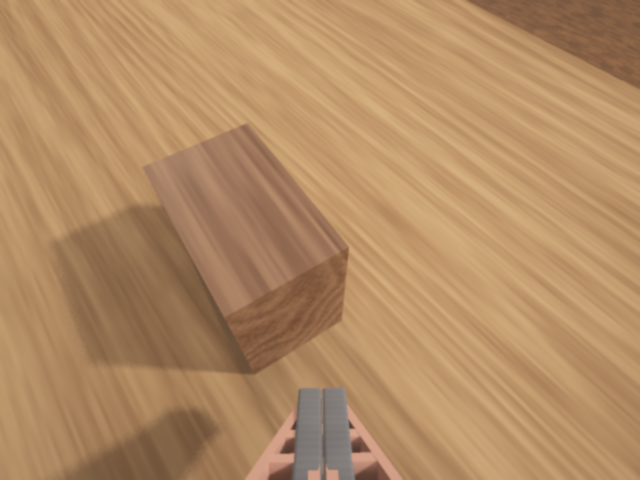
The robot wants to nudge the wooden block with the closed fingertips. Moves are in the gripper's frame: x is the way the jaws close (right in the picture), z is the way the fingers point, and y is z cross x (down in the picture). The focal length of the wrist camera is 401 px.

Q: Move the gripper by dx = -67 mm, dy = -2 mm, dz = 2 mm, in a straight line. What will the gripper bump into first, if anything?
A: Nothing

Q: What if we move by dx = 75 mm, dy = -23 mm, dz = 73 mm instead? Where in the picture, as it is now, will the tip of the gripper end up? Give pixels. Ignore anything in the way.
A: (477, 263)

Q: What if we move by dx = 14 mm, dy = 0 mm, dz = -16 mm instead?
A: (374, 440)

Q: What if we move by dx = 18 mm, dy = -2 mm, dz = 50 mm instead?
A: (361, 325)

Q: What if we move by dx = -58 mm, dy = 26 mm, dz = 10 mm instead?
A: (158, 451)

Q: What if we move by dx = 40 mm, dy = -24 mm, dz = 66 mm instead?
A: (406, 265)
